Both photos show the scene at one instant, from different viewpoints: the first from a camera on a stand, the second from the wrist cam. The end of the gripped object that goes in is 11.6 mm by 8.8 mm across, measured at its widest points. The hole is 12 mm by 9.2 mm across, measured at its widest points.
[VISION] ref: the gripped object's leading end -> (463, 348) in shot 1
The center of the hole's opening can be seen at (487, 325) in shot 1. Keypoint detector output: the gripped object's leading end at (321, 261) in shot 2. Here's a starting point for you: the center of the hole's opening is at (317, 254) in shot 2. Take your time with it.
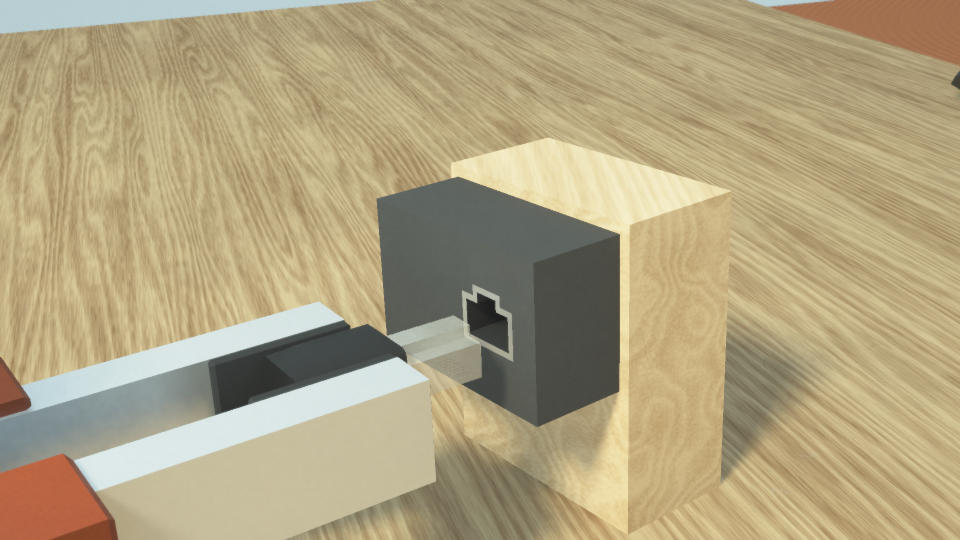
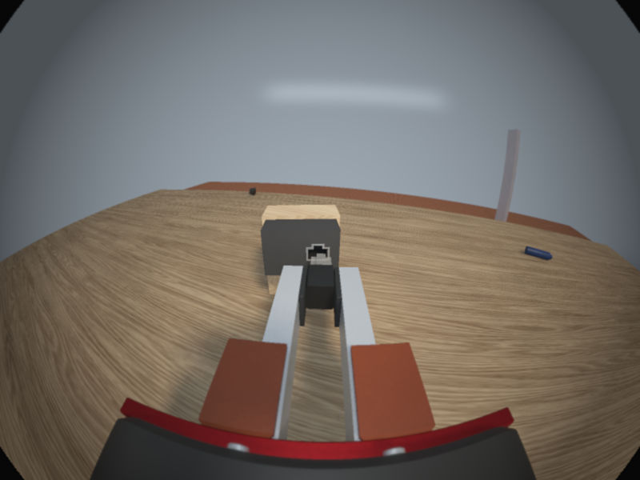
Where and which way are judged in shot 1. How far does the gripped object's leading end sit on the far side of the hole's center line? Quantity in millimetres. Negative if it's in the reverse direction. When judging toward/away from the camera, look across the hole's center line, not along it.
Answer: -0.4
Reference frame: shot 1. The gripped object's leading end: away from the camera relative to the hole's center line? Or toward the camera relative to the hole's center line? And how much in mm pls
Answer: toward, 0.4 mm
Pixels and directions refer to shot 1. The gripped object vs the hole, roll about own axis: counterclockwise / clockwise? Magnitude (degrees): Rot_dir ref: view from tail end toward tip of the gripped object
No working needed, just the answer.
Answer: 0°
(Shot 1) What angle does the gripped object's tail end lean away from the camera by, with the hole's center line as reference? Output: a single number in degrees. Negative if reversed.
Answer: 4
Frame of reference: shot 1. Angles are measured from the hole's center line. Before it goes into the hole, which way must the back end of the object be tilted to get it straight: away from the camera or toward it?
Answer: The back end must be tilted 4° toward the camera.
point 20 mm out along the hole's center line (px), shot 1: (395, 358)
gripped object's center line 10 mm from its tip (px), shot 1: (415, 363)
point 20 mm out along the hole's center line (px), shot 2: (319, 271)
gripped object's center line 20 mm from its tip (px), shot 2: (320, 280)
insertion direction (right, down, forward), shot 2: [-0.06, -0.40, 0.91]
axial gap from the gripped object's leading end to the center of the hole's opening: 6.6 mm
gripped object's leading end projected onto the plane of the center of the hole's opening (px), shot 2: (320, 256)
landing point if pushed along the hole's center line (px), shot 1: (493, 337)
